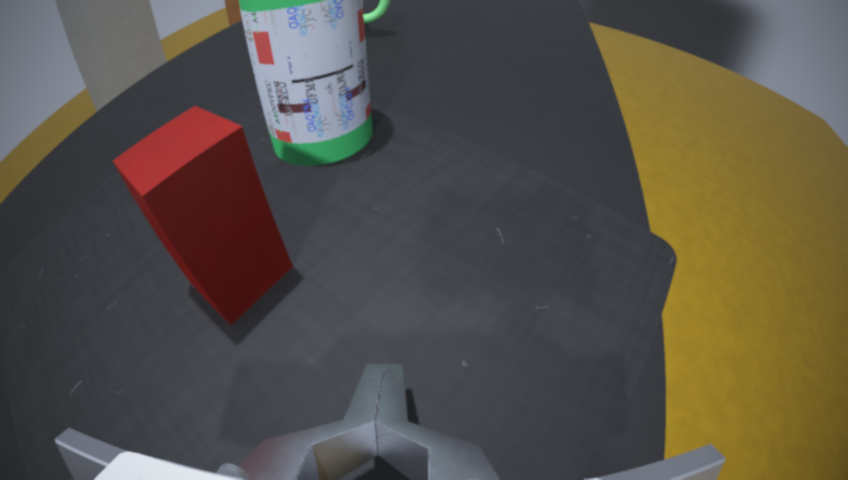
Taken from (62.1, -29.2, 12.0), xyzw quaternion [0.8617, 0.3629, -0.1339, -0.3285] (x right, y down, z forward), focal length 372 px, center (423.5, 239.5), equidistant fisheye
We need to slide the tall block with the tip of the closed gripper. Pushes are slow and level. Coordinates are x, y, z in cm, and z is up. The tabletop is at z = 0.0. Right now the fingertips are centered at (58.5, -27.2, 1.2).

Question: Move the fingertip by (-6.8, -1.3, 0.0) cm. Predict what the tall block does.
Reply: It slides along with almost no turn.
